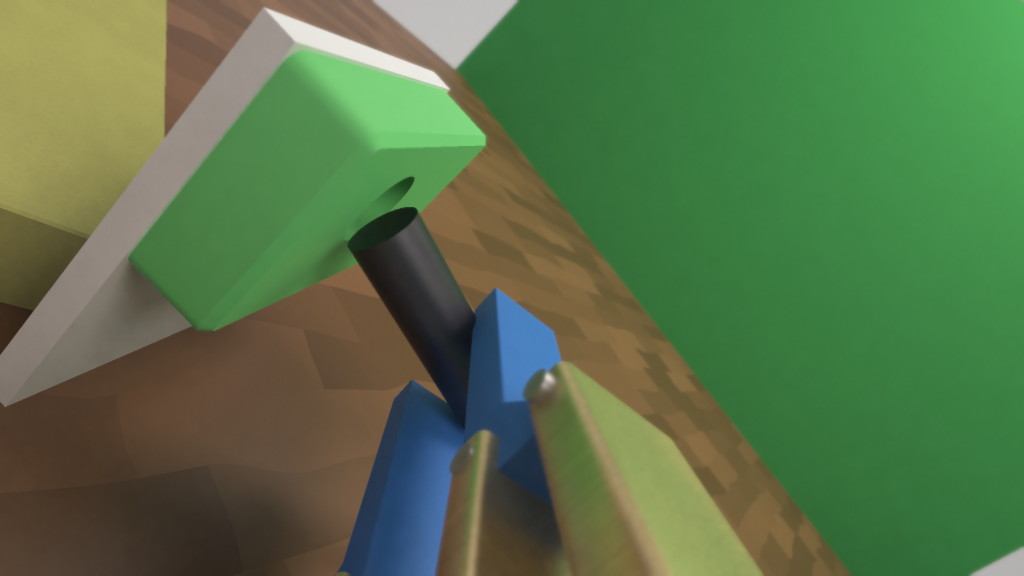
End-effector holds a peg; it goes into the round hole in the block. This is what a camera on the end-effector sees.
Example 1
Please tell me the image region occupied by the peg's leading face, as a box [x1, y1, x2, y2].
[347, 206, 417, 250]

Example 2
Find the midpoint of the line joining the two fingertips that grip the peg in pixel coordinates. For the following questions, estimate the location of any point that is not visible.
(471, 367)

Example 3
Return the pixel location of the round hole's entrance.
(379, 208)

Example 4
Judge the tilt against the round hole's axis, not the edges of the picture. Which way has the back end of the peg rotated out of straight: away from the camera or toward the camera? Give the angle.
Away from the camera, 27.4°

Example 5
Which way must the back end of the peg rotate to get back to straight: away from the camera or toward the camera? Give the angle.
Toward the camera, 27.4°

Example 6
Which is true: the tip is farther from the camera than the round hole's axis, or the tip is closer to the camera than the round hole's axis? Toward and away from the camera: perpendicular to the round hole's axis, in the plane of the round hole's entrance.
Closer

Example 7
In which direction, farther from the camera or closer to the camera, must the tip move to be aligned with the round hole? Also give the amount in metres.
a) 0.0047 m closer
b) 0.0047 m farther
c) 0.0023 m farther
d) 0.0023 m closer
b

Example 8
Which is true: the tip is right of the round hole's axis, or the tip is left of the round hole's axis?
Left

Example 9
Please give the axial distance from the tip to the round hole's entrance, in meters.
0.0040

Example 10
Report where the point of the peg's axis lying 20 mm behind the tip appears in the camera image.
(429, 306)

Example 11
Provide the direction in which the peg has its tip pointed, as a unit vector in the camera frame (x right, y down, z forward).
[-0.39, -0.79, -0.48]

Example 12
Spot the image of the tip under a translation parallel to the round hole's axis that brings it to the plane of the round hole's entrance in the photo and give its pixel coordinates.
(368, 212)

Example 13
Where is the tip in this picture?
(382, 227)
